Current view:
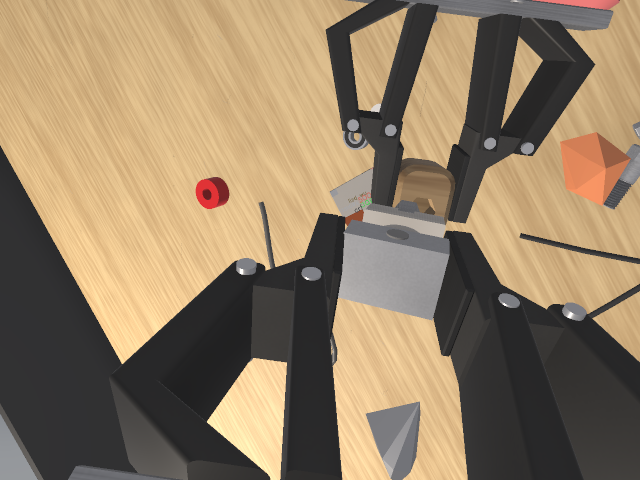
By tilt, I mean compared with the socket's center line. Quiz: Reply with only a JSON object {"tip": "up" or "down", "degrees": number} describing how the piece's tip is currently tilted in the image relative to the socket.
{"tip": "up", "degrees": 3}
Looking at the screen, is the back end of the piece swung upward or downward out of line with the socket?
downward
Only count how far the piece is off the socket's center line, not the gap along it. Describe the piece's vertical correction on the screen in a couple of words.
Move it down
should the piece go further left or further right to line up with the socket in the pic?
further right
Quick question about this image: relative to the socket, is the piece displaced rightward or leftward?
It's displaced leftward.
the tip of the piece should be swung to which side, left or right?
left
